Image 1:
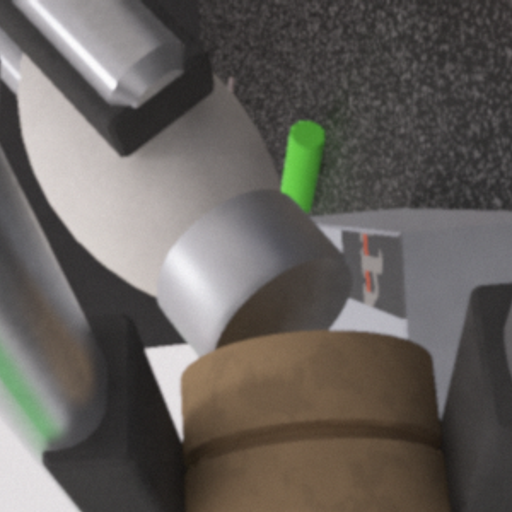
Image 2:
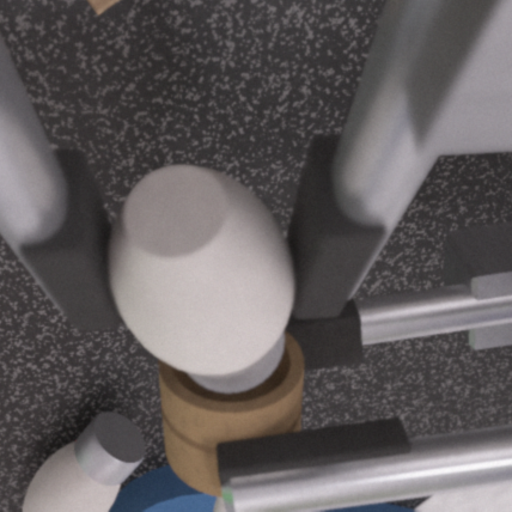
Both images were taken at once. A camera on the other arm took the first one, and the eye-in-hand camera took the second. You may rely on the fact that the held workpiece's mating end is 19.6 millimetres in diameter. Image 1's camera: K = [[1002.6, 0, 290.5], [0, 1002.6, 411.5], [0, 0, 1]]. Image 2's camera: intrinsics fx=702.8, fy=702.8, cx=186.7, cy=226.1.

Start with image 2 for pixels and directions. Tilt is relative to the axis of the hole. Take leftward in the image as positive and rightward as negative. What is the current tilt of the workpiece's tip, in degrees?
-7.2°

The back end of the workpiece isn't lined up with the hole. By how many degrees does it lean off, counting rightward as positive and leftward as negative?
-7.2°

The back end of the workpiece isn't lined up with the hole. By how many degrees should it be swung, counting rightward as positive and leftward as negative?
+7.2°

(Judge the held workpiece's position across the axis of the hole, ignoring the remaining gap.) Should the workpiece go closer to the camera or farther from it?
Farther

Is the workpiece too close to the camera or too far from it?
Too close

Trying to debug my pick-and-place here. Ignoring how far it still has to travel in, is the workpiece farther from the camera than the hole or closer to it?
Closer

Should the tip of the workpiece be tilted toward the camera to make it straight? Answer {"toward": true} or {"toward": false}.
{"toward": true}
